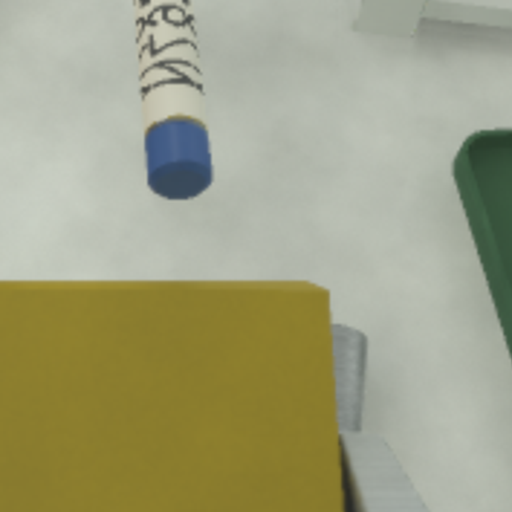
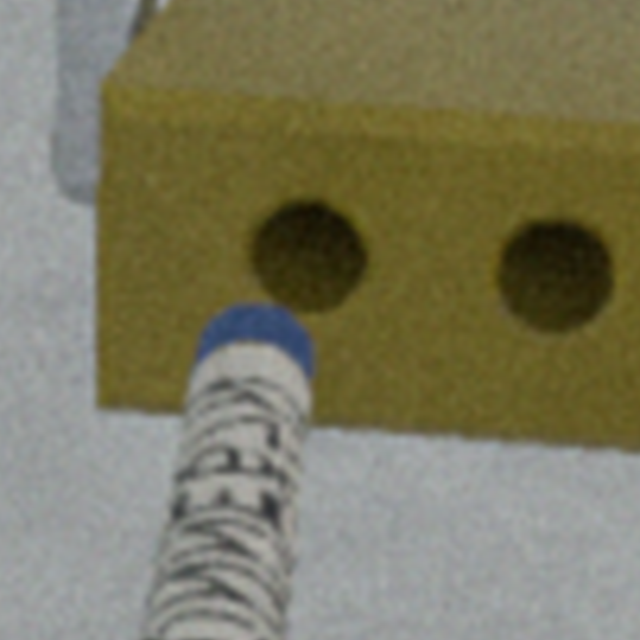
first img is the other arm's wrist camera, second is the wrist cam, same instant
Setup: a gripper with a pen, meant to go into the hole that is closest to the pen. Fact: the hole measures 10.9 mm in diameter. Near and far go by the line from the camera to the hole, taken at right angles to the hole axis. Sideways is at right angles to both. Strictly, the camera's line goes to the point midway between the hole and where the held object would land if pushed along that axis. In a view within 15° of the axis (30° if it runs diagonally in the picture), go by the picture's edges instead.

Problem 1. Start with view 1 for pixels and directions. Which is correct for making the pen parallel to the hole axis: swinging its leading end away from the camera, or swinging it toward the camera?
Away

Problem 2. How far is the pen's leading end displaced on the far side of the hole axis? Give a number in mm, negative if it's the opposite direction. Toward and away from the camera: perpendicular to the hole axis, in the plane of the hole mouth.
1.0

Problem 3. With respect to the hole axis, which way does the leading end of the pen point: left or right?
Right
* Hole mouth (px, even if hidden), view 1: (169, 318)
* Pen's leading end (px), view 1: (181, 185)
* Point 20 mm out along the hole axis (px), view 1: (170, 192)
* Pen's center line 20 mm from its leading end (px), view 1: (170, 80)
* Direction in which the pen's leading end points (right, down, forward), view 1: [0.08, 0.85, -0.52]
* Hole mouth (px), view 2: (307, 261)
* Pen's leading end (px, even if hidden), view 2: (256, 351)
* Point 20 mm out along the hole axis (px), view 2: (278, 334)
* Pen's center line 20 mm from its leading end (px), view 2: (240, 460)
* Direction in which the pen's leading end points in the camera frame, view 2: [0.00, -0.40, 0.92]
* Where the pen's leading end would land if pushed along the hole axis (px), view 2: (290, 270)
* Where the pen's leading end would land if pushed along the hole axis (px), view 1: (181, 321)
